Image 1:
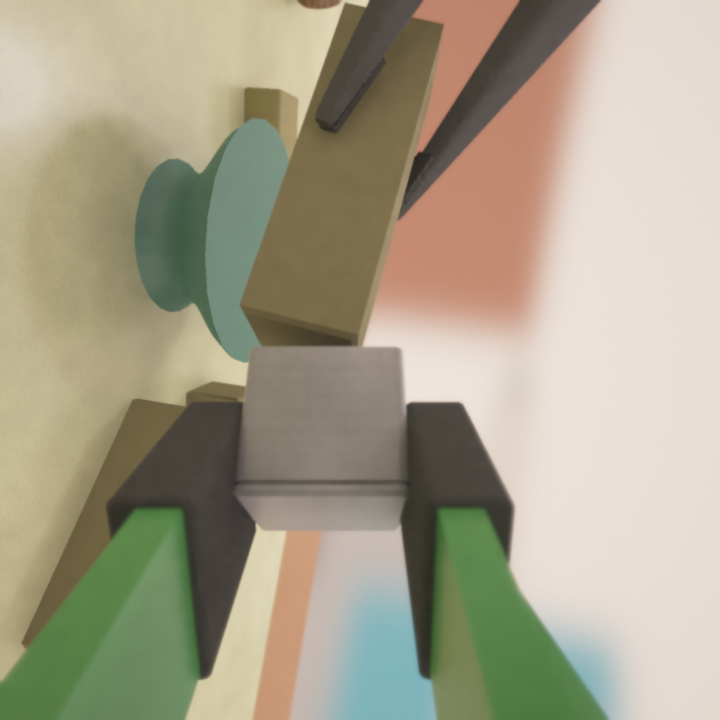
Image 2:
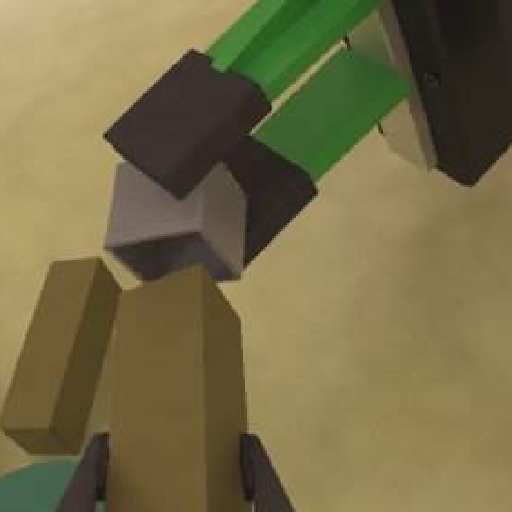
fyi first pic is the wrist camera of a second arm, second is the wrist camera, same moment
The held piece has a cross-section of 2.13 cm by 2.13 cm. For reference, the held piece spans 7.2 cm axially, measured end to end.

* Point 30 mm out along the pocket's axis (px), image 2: (162, 382)
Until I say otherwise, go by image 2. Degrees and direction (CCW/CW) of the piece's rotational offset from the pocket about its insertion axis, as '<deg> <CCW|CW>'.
3 CCW
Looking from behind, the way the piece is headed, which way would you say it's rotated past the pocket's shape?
Counterclockwise.
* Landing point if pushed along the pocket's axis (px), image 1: (300, 382)
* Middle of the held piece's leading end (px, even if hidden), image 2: (181, 303)
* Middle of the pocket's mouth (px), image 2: (174, 263)
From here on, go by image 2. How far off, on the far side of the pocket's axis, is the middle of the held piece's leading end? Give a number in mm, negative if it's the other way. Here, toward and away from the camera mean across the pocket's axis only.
4.9
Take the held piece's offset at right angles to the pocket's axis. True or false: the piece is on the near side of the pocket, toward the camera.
False
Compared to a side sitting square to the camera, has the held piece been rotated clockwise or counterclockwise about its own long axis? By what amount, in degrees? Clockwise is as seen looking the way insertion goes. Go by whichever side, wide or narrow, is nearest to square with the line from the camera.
Counterclockwise, 28°
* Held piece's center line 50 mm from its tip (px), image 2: (181, 488)
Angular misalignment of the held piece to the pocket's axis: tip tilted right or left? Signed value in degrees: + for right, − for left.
-4
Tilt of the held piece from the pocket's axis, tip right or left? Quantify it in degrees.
Left, 4°
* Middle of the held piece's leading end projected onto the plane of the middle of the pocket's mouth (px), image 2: (184, 273)
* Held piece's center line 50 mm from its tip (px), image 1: (367, 130)
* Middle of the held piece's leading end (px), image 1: (302, 343)
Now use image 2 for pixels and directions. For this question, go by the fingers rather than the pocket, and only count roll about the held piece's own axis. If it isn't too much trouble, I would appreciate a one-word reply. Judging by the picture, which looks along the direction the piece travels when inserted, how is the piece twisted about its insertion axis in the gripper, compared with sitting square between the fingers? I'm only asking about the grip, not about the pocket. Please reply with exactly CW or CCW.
CCW
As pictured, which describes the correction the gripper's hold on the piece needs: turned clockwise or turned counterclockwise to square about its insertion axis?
It needs to be turned clockwise.
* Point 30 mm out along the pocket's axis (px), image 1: (333, 254)
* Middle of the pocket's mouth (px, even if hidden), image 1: (329, 381)
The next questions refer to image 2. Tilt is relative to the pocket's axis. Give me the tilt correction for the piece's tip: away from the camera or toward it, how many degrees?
Toward the camera, 19°
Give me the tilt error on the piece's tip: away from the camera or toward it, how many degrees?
Away from the camera, 19°
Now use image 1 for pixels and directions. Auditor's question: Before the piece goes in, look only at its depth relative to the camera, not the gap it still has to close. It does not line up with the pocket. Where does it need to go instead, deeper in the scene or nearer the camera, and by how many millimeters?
Nearer the camera, 0.7 mm
